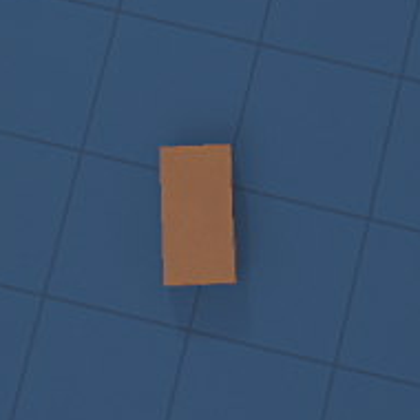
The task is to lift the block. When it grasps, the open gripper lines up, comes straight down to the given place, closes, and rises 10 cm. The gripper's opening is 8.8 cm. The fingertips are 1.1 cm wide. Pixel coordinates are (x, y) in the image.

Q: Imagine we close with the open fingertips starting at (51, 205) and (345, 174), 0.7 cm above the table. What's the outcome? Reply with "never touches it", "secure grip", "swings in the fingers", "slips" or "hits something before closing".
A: secure grip
